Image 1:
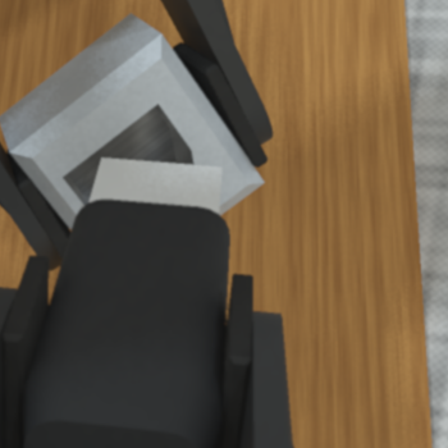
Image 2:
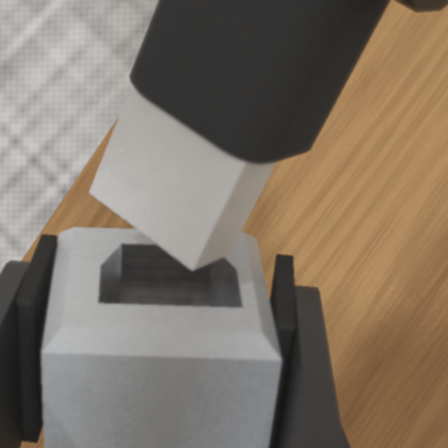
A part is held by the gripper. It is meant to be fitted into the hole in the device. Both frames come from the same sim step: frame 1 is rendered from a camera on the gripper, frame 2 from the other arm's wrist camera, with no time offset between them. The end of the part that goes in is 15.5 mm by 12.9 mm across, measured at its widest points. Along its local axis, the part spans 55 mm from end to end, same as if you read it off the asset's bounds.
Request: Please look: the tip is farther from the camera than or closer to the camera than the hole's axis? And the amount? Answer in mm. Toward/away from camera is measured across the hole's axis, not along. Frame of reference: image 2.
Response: 2.9 mm farther
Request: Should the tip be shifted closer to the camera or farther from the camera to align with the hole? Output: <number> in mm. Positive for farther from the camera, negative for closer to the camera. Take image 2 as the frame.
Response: -2.9
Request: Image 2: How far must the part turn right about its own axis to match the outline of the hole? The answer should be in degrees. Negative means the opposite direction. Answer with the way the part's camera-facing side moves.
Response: +38
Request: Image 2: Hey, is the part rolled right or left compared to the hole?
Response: Left
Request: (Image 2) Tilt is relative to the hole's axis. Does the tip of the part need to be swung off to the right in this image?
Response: Yes.
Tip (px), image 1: (158, 206)
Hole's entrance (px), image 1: (138, 178)
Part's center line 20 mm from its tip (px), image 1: (145, 283)
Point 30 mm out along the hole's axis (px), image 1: (188, 248)
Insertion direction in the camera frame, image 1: [-0.11, -0.38, 0.92]
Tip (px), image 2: (170, 220)
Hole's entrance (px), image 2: (168, 273)
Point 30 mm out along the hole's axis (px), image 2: (185, 13)
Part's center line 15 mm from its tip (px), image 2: (224, 105)
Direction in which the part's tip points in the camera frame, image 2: [-0.34, 0.77, 0.54]
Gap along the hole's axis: 5.4 mm
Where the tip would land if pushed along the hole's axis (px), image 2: (168, 260)
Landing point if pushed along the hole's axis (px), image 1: (150, 195)
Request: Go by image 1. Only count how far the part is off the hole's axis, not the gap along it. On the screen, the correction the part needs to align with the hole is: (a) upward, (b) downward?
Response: (a) upward
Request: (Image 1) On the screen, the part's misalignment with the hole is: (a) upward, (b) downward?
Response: (b) downward
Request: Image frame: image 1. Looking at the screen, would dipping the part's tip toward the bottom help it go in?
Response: Yes
